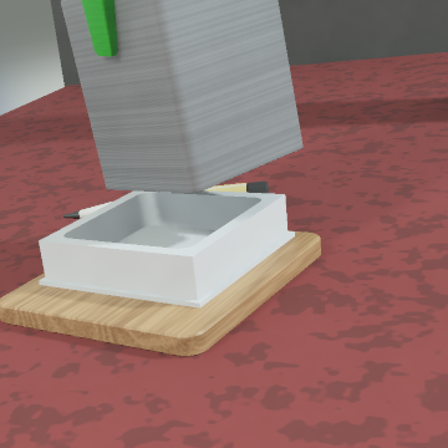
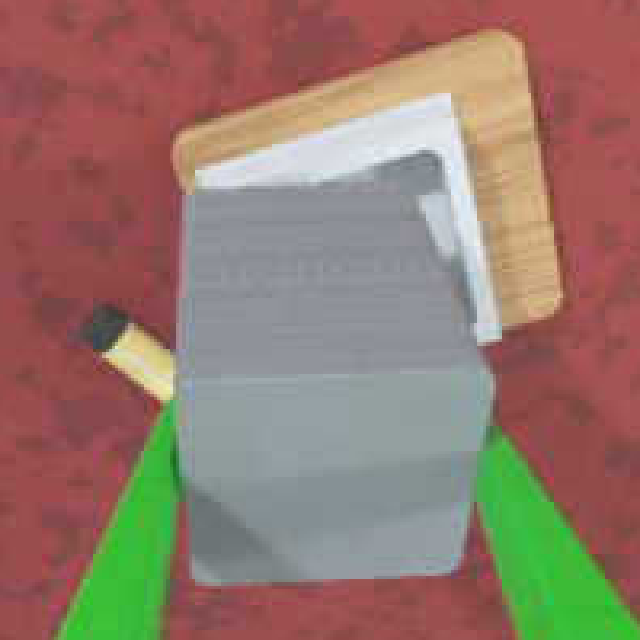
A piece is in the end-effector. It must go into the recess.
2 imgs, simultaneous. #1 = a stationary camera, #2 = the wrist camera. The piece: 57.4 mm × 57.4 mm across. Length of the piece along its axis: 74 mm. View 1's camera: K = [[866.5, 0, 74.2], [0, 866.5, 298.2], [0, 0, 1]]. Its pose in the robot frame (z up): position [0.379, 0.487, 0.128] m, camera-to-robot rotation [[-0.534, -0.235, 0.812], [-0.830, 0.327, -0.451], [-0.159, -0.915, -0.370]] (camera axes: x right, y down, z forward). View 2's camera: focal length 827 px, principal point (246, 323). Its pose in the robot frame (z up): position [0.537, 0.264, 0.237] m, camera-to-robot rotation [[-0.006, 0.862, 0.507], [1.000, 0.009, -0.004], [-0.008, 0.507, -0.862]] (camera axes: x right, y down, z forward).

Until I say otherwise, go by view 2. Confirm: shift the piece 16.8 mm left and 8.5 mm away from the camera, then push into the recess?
No. That move goes the wrong way. Swing the piece's tail end 6.1° toward the camera, pivoting on its leading end. Twist it 16.7° counterclockwise, as seen from its tail end. Shift the piece 16.8 mm right and 8.5 mm away from the camera. Then slide it straight in.

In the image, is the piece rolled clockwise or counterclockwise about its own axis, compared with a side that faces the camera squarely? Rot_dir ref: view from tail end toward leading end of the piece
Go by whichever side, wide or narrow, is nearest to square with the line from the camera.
Clockwise
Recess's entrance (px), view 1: (162, 217)
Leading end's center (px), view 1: (202, 168)
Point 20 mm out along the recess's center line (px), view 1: (156, 167)
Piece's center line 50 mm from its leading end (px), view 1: (175, 39)
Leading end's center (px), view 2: (297, 281)
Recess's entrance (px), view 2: (358, 271)
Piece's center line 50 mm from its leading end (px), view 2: (317, 407)
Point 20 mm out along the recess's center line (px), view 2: (366, 306)
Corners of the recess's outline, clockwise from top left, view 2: (226, 210), (439, 144), (480, 328), (289, 379)
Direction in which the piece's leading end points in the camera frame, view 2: [-0.03, -0.59, 0.81]
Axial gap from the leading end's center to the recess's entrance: 15.4 mm
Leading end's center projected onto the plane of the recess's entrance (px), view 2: (295, 255)
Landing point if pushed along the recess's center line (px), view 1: (206, 206)

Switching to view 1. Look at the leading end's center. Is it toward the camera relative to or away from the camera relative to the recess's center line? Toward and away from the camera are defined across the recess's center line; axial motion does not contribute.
Away

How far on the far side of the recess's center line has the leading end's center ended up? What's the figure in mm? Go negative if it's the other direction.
7.2
